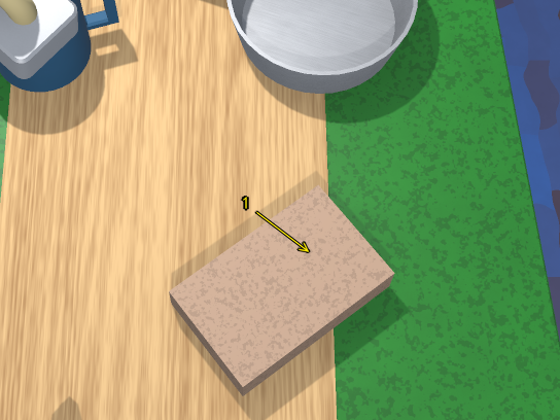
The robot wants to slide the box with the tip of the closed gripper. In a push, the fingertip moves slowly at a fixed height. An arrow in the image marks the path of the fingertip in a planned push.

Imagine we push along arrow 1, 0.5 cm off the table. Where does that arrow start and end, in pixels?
From (256, 212) to (307, 251)

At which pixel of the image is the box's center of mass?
(281, 288)

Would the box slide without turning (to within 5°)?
No.
